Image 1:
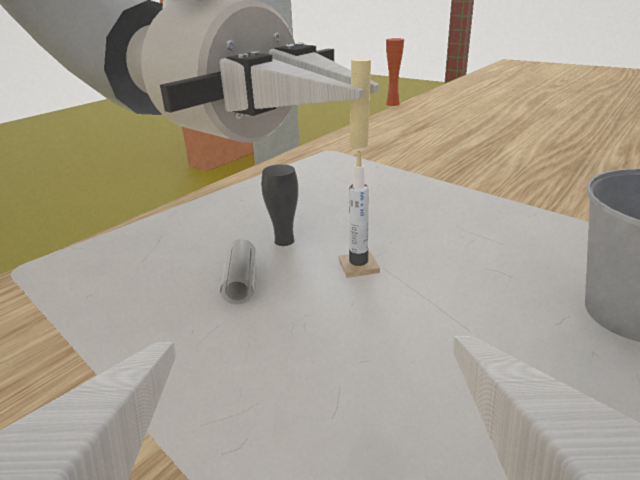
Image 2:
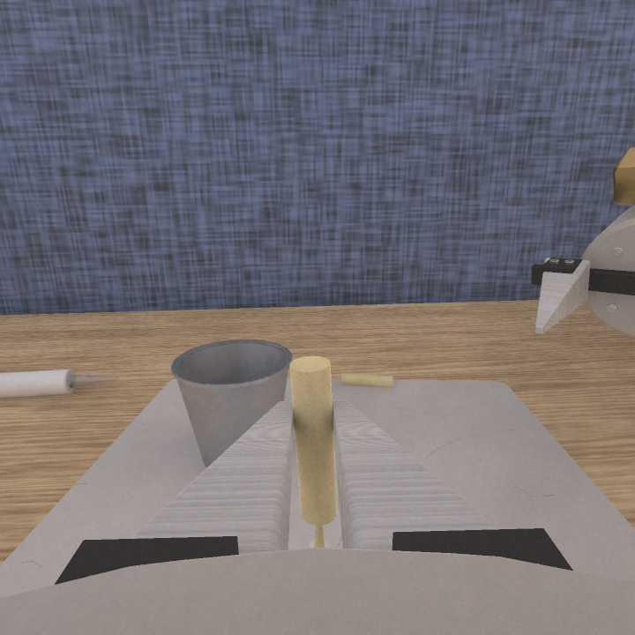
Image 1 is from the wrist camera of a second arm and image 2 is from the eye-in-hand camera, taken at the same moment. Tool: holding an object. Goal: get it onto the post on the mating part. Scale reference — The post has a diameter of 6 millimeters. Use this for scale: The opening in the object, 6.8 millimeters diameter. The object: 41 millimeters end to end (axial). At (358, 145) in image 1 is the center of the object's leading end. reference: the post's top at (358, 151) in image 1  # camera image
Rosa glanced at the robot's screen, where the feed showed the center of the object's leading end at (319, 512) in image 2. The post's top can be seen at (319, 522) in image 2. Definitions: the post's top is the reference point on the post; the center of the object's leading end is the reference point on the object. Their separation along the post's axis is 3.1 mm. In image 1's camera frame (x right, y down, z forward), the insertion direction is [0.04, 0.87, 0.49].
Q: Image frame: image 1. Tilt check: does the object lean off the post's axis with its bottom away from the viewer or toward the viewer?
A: toward
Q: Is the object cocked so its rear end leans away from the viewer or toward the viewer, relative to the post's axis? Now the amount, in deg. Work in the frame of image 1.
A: 1.7° away
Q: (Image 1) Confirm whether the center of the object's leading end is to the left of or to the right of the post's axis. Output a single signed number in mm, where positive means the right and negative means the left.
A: 0.0
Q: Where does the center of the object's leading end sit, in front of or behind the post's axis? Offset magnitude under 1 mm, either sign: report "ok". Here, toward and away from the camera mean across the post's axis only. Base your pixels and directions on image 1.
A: ok
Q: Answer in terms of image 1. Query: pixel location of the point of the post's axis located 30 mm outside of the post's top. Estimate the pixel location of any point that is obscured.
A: (359, 91)
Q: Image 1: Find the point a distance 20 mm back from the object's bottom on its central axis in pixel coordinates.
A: (359, 105)
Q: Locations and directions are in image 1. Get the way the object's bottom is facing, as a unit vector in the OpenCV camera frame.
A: [0.01, 0.89, 0.46]
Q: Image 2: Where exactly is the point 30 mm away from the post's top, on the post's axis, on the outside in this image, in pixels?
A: (317, 418)
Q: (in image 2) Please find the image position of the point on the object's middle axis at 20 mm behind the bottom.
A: (314, 444)
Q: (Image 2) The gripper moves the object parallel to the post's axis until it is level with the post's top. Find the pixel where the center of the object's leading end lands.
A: (319, 522)
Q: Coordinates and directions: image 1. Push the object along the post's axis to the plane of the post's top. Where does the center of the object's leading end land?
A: (358, 151)
